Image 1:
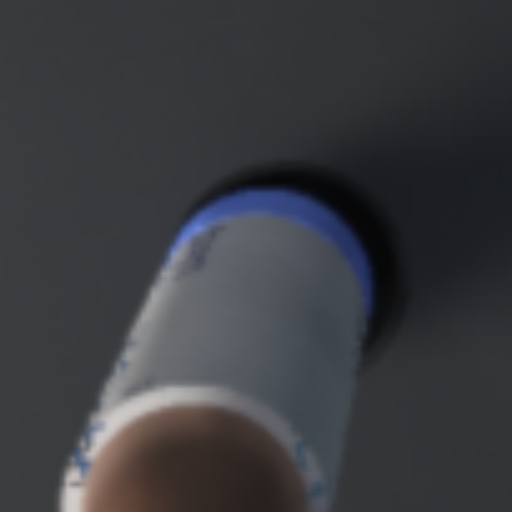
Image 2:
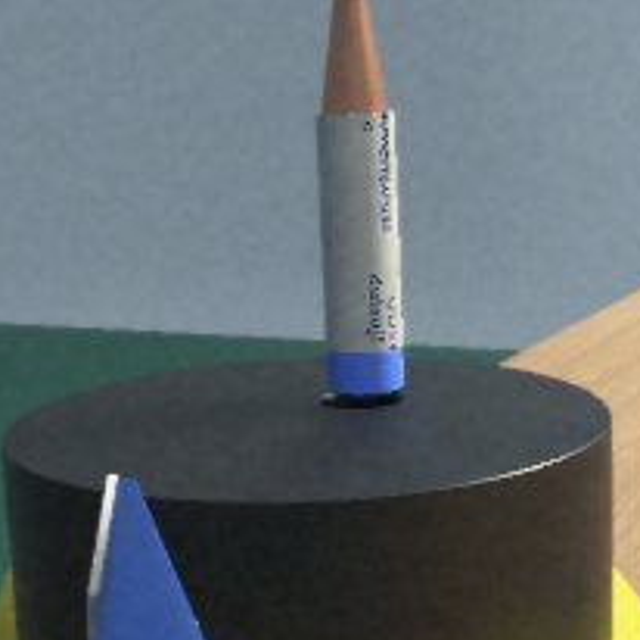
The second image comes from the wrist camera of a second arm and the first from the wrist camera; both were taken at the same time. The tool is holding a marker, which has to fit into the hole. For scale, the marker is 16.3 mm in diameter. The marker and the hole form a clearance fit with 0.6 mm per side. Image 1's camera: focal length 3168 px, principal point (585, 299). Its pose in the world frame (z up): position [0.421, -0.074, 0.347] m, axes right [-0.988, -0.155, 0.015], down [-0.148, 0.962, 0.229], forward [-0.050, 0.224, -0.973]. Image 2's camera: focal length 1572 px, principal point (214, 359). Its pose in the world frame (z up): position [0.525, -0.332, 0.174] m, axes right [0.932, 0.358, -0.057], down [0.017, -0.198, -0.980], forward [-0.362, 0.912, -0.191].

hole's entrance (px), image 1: (288, 279)
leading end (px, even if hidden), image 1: (268, 287)
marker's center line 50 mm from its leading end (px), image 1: (208, 471)
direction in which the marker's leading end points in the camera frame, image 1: [-0.02, -0.24, 0.97]
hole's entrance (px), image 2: (359, 399)
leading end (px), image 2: (365, 390)
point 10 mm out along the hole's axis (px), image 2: (357, 353)
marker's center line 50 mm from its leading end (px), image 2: (355, 155)
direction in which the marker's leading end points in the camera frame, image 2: [0.06, 0.98, 0.18]
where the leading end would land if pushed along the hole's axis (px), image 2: (366, 398)
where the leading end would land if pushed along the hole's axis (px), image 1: (270, 282)
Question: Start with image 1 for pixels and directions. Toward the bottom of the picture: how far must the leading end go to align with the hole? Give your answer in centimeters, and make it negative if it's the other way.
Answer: -0.02
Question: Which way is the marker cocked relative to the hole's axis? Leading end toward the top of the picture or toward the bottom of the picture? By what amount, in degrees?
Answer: up, 1°
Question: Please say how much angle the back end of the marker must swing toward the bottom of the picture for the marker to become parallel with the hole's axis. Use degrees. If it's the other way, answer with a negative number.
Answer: -1
